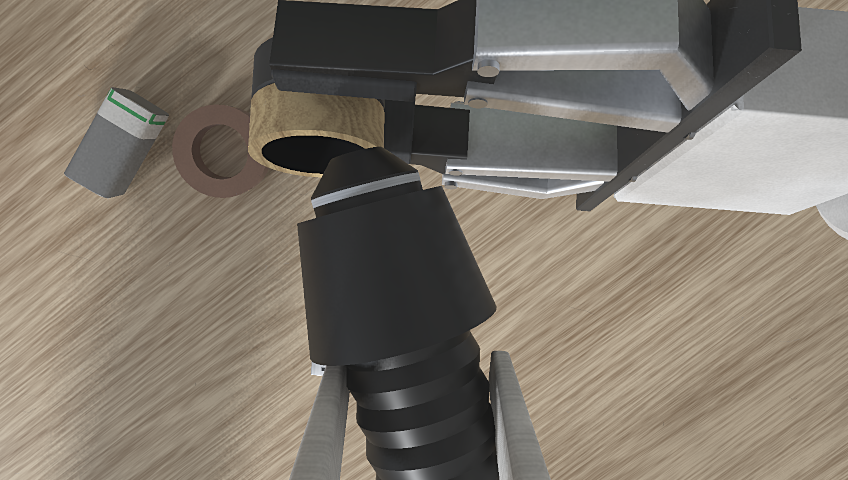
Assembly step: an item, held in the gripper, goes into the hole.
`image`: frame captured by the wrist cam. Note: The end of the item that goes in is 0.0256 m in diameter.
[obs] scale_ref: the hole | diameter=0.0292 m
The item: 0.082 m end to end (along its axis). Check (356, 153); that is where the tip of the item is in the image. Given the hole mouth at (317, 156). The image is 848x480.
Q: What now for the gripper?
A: Swing the item's rear end 17° to the left and 14° toward the viewer, pivoting on its leading end. Move the item 9.6 mm to the left and 22.6 mm away from the viewer. Then push it straight in.
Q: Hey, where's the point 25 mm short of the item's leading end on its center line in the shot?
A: (384, 257)
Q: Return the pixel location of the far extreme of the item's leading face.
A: (353, 157)
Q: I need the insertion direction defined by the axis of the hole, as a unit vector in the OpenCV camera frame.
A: [0.00, -0.98, 0.21]
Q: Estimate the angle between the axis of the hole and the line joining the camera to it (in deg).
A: 70
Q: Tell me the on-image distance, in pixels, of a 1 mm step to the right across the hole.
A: 3.8
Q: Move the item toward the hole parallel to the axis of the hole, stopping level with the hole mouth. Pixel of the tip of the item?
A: (357, 124)
